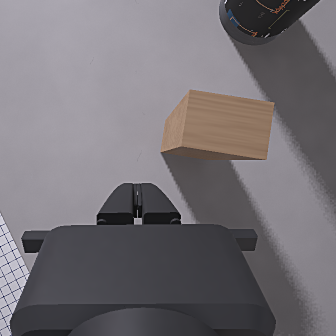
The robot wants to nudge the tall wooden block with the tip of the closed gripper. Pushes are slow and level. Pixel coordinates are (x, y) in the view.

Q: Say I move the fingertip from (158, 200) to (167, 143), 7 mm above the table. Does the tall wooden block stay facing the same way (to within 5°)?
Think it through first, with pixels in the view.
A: In the view, it goes mostly up.
The center of mass is at (201, 134). Projected to the push's height, it's at (188, 139).
The push's line passes left of the center of mass.
Pushing up, left of the center of mass, turns it clockwise.
Answer: No
